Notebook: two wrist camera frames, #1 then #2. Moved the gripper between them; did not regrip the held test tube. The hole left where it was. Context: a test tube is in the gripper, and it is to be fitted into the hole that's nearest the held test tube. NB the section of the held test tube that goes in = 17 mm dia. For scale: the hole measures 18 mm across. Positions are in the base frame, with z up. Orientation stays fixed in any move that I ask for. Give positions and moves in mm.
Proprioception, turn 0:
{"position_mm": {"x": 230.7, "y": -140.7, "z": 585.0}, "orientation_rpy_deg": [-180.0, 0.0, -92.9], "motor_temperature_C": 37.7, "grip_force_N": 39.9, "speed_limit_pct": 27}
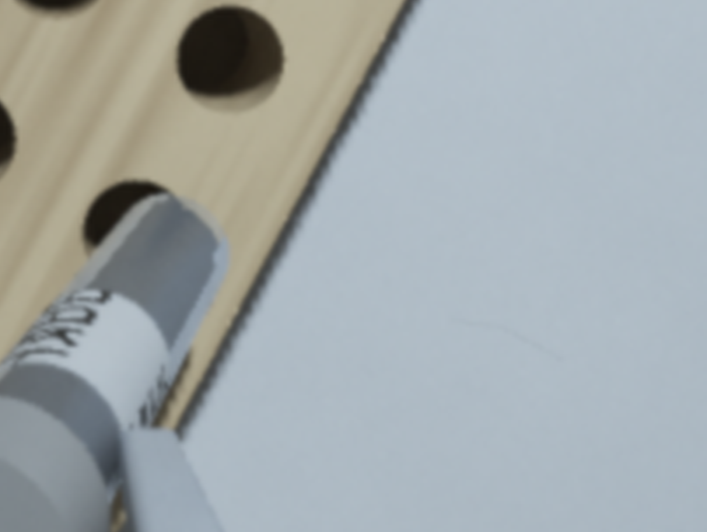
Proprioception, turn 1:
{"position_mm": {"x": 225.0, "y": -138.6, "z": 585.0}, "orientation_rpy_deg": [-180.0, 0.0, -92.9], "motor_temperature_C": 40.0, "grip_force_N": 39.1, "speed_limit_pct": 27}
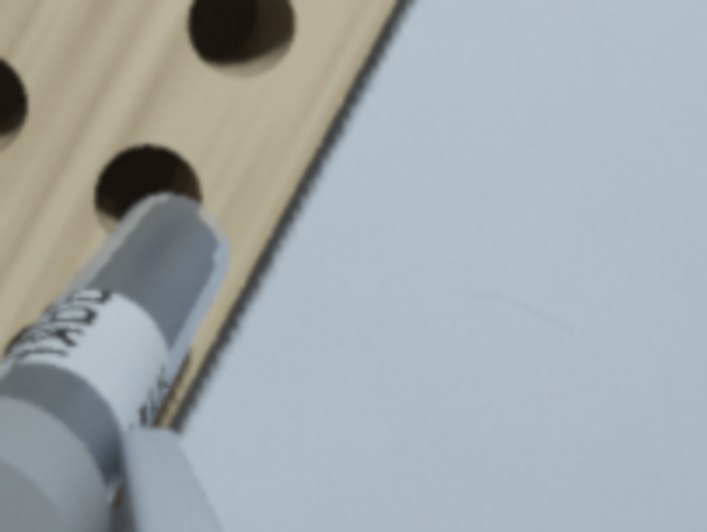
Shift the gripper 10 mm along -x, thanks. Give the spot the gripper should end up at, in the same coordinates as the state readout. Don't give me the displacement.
{"x": 215.0, "y": -138.6, "z": 585.0}
